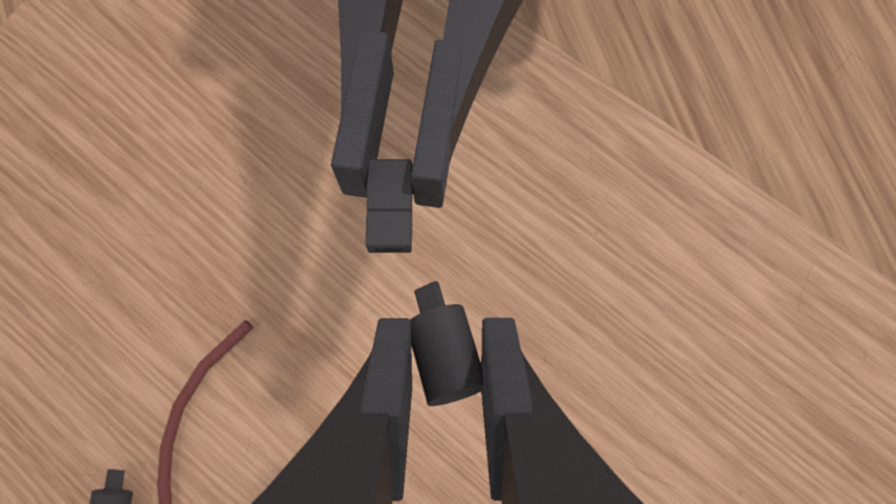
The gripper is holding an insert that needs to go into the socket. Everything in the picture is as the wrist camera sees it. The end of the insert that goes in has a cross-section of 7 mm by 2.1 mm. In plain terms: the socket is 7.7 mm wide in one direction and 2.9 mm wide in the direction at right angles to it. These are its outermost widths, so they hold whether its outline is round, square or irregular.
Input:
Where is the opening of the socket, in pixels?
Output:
x=389, y=249
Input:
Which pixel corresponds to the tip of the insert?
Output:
x=426, y=286
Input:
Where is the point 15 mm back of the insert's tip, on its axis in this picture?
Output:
x=442, y=342
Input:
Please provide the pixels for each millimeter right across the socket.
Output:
3.9
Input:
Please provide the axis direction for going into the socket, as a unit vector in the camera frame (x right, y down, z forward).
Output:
[0.00, -0.96, 0.28]
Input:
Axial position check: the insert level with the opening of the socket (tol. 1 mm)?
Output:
No
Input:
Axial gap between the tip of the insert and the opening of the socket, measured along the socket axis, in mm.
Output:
9.6 mm
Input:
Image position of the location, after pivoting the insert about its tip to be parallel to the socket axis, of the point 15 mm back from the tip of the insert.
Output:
x=425, y=346
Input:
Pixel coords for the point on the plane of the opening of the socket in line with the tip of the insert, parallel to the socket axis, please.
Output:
x=426, y=249
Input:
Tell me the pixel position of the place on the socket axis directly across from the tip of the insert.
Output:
x=388, y=286
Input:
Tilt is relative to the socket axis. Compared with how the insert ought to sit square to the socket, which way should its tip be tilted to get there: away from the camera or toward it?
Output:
Toward it
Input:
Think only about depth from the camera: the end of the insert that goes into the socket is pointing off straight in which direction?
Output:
Away from the camera
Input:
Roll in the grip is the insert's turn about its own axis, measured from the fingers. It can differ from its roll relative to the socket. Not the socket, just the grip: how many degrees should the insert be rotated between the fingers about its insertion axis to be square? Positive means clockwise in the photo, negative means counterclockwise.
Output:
27.3°
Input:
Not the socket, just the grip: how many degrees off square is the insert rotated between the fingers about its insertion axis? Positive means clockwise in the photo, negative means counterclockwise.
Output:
-27.3°
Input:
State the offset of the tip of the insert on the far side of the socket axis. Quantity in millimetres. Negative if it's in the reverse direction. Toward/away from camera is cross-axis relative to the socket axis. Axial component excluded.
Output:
-1.0
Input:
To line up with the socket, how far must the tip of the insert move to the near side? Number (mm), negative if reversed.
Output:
-1.0
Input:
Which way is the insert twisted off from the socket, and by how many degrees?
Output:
Counterclockwise, 26.3°
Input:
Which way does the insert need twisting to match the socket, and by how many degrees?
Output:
Clockwise, 26.3°
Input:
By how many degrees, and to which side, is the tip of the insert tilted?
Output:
15.2° to the left
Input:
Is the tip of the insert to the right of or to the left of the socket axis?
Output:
Right
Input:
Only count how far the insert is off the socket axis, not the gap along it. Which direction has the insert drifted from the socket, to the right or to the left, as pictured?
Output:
It has drifted to the right.
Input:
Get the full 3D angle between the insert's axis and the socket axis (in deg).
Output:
17.1
